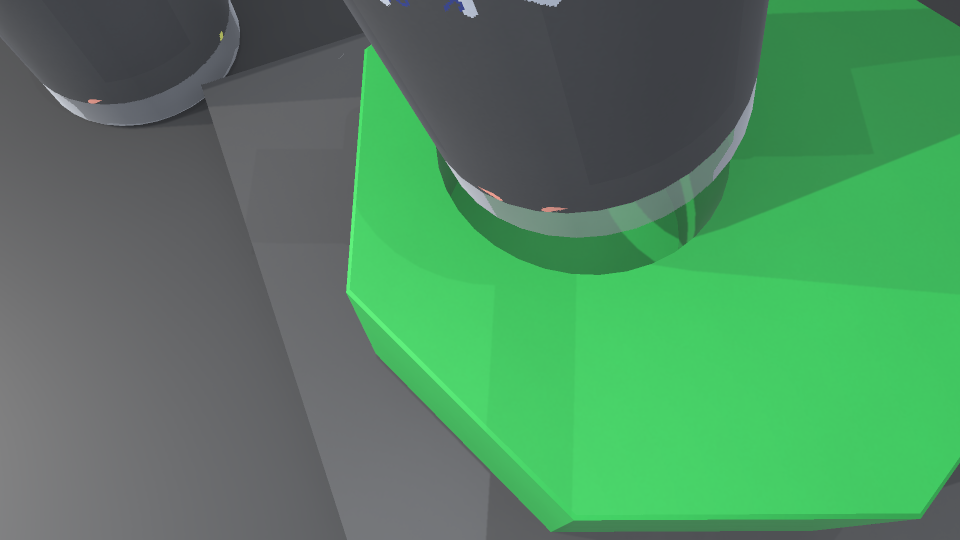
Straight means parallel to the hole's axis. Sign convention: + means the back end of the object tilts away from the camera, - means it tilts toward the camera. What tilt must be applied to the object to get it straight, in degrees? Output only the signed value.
+5.6
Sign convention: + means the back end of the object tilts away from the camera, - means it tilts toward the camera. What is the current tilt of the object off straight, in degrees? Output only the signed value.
-5.6
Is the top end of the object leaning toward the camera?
Yes
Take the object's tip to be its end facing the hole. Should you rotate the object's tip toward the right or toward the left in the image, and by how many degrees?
Toward the left, 14.5°
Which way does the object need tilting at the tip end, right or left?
Left
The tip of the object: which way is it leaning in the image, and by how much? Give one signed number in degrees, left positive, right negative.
-14.5°
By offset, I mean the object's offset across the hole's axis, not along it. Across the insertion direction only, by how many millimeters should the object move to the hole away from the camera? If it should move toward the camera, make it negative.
-1.8 mm
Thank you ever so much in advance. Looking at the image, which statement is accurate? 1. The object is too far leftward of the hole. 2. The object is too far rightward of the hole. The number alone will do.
1
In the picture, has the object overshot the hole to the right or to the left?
It has overshot to the left.
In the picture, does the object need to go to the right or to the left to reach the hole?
It needs to go to the right.
